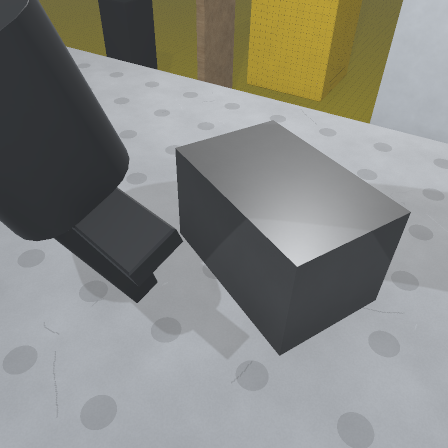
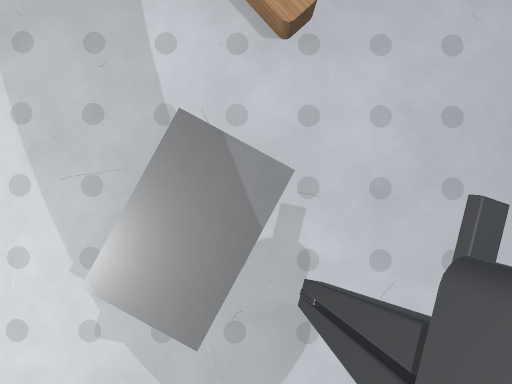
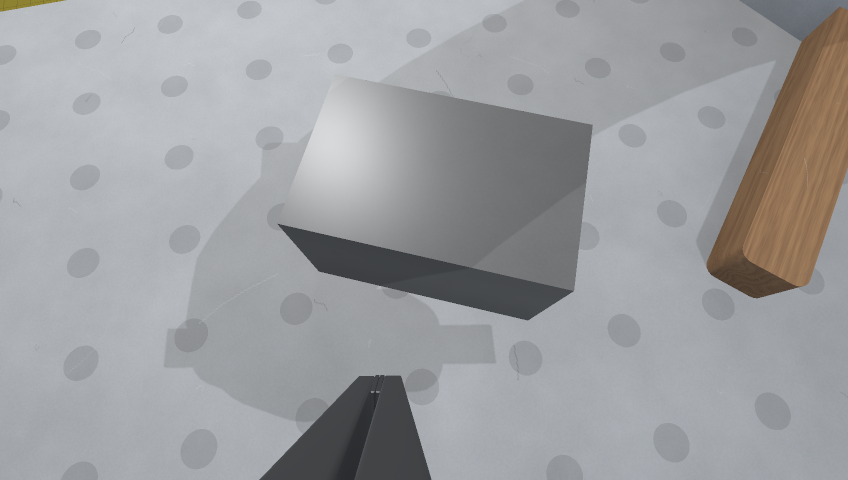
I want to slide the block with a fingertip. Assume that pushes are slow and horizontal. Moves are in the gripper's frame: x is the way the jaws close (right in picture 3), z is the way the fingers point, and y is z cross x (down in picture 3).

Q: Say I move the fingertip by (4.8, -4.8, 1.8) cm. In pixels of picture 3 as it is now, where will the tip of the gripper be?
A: (496, 262)

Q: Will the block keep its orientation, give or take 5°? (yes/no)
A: no

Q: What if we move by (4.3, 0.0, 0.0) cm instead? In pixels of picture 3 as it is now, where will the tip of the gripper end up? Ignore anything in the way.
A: (493, 390)

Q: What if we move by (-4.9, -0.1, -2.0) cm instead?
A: (227, 413)
